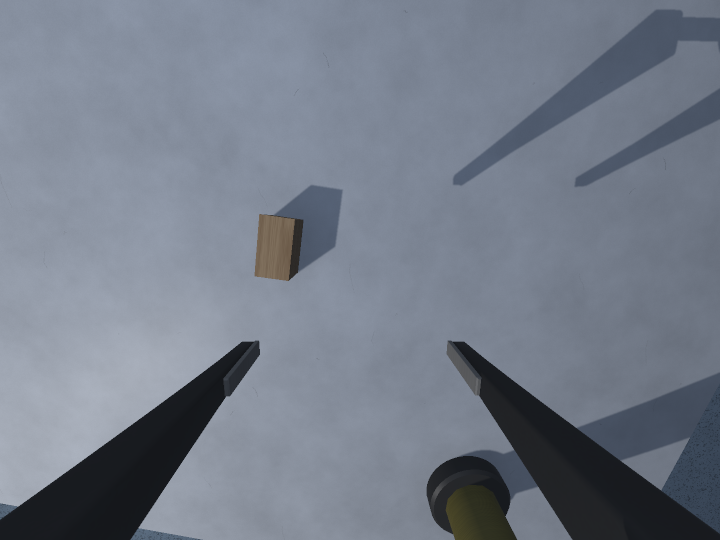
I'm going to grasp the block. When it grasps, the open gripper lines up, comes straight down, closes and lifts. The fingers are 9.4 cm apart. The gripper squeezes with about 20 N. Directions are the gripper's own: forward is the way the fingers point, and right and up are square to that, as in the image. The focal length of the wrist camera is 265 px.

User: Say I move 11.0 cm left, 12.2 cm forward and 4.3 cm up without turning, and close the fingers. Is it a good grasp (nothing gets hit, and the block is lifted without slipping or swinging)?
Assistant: No.
